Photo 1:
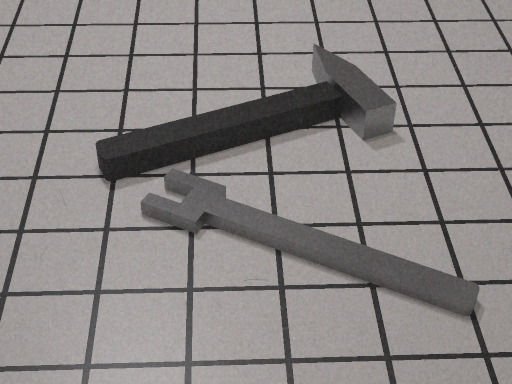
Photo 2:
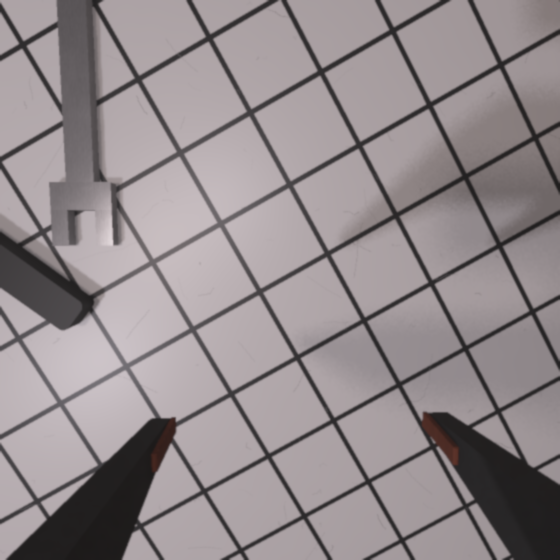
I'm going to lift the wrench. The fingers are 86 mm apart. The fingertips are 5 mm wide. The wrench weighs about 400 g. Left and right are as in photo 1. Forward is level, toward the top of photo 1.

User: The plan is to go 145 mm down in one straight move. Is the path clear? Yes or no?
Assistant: Yes
